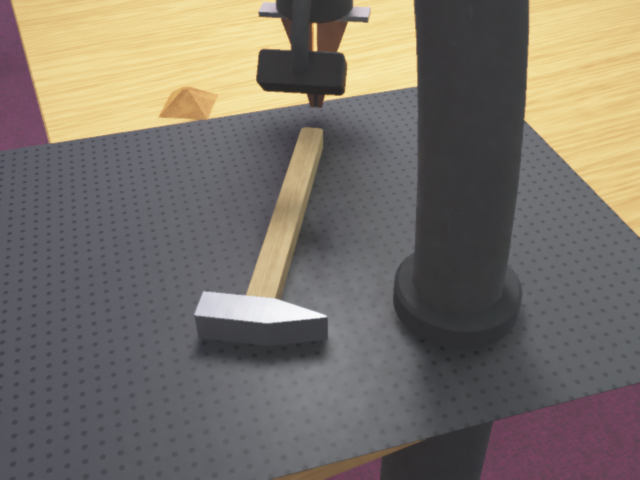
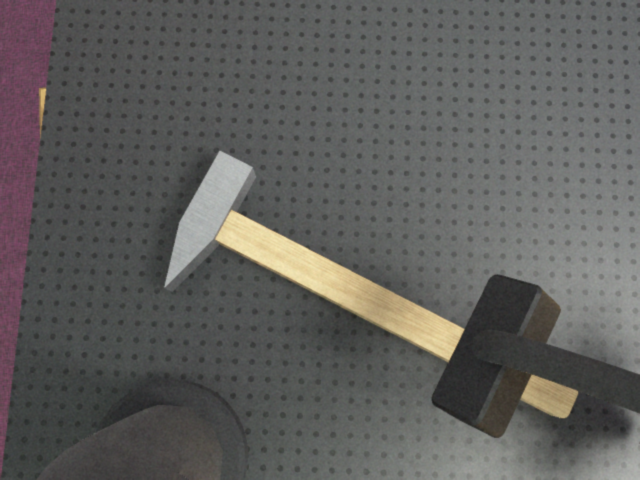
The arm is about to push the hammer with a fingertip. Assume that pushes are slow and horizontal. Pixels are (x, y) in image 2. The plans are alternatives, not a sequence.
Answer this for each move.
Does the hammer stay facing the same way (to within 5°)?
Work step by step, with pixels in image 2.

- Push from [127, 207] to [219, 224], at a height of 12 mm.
Center of mass: [237, 228]
The line of the push goes through the center of mass.
That leaves almost no lever to turn it.
Answer: Yes.

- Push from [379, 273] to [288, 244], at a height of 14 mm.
Center of mass: [237, 228]
Looking along the push, its line passes 1 mm left of the center of mass.
The fingertip meets that side 80° from head-on, so it slides along it, and the force ends up left of the center of mass.
That turns it clockwise.
Answer: No.

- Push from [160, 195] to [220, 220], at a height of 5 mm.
Center of mass: [237, 228]
Looking along the push, its line passes 1 mm left of the center of mass.
That leaves almost no lever to turn it.
Answer: Yes.
